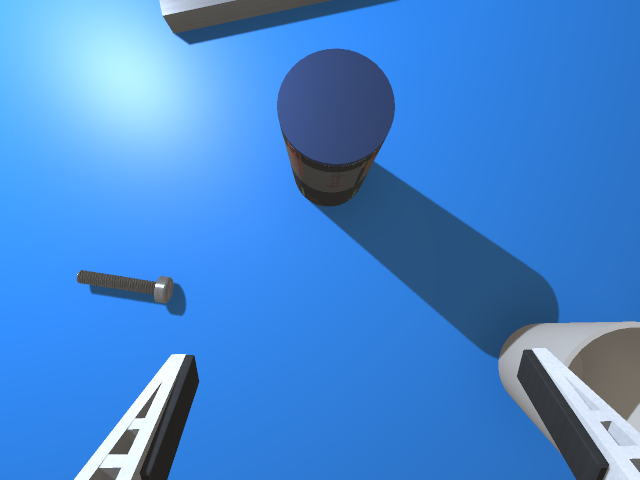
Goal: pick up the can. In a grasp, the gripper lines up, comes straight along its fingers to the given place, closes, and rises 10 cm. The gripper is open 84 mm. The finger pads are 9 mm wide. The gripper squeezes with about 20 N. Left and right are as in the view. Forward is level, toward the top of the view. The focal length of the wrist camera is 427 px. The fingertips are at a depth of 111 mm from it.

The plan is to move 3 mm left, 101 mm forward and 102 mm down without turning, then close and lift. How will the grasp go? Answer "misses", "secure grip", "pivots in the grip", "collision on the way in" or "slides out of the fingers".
secure grip

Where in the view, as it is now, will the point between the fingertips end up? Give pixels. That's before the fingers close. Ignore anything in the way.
(334, 119)

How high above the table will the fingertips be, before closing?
106 mm

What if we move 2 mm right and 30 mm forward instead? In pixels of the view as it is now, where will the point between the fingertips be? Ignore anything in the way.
(365, 250)

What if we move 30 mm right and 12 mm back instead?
(473, 410)

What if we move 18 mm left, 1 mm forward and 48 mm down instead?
(297, 332)

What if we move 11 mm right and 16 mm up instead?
(413, 382)
